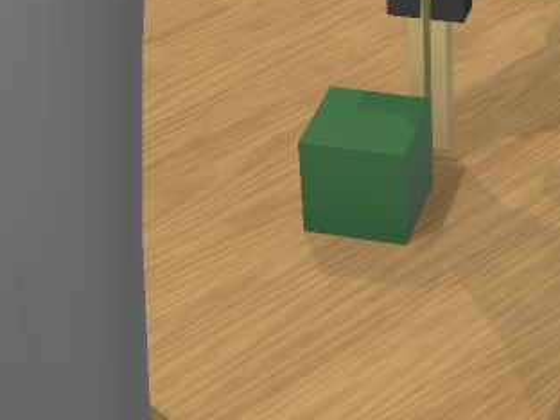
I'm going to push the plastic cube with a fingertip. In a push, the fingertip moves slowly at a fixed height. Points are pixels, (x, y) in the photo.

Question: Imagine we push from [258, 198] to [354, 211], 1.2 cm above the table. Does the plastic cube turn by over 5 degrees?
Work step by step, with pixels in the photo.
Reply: In the photo, it goes mostly right.
The center of mass is at [367, 164]. Projected to the push's height, it's at [369, 190].
The push's line passes below the center of mass.
Pushing right, below the center of mass, turns it counterclockwise.
Answer: Yes.
